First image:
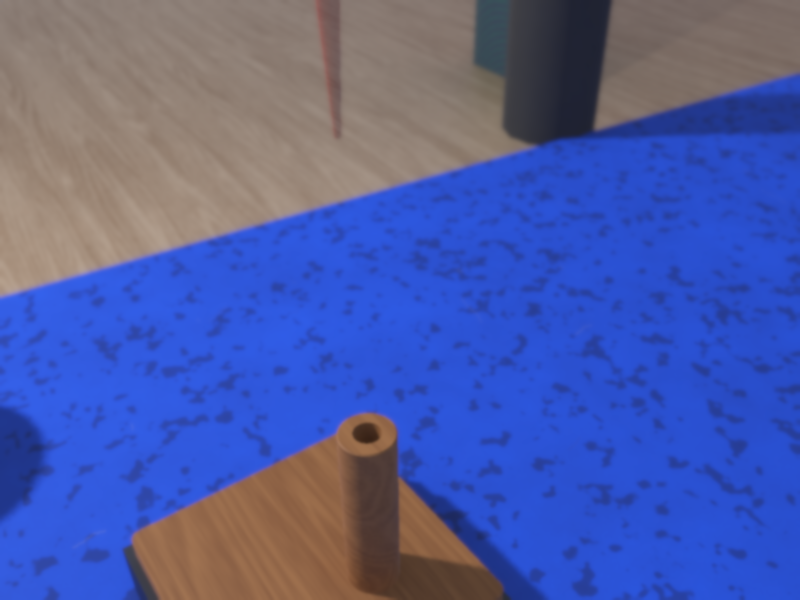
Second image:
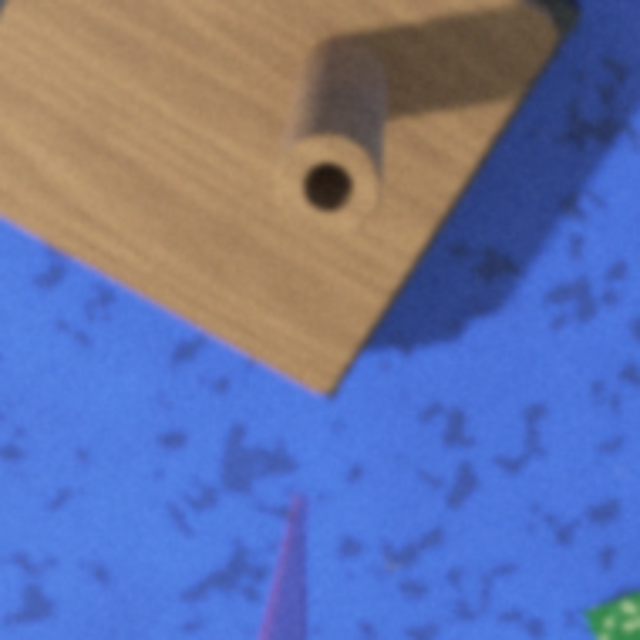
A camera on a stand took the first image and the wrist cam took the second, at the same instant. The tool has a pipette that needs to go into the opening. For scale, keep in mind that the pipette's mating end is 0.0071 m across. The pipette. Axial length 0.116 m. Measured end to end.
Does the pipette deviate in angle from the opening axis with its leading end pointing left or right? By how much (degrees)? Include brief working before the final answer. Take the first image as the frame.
Leading end at [337, 137]
20 mm back along its center line: [329, 31]
If it were straight, that would be at [331, 31]
The difference has a component of 1.7 px left
At about 5.65 px/mm, that's 1.7 / 5.65 = 0.3 mm
Its back end leans asin(0.3 / 20) = 1° that way, so its leading end points right
=> 1 deg right

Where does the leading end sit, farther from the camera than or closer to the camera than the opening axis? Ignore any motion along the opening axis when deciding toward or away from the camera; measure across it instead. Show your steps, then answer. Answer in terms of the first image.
The first image: leading end at [337, 137], opening at [367, 432]
The second image: leading end at [301, 497], opening at [328, 187]
Let g be the gap along the axis, d the offset away from the first image's camera, and s the offset to the right in the first image
s ≈ -3.1 mm
In the first image it looks 56.2 mm out along the axis: 0.72 g + 0.7 d + 0.01 s = 56.2
In the second image it looks 34.7 mm out along the axis: 0.32 g - 0.77 d - 0.56 s = 34.7
Solving: g = 85.3 mm, d = -7.4 mm
=> Closer

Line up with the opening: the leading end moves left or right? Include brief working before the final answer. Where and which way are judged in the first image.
Leading end at [337, 137], opening at [367, 432]
Gap along the axis ≈ 85.3 mm
Pushed straight in, it lands at [356, 453]
Its miss has a component of 12.2 px left
Scale that way ≈ 3.88 px/mm
Offset = 12.2 / 3.88 = 3.1 mm
=> Right
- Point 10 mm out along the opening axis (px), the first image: [365, 404]
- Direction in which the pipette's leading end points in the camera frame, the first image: [0.02, 0.82, 0.58]
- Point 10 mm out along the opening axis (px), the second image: [325, 209]
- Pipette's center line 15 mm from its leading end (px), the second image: [292, 565]
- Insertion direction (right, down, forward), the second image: [0.01, -0.56, 0.83]
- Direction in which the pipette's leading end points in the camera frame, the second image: [0.01, -0.58, 0.82]
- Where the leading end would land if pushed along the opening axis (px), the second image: [332, 236]

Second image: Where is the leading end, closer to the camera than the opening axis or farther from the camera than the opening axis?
Farther

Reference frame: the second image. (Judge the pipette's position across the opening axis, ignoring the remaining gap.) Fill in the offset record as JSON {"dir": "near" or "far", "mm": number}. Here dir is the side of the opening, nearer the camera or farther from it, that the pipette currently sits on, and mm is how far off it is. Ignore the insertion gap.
{"dir": "far", "mm": 7.7}
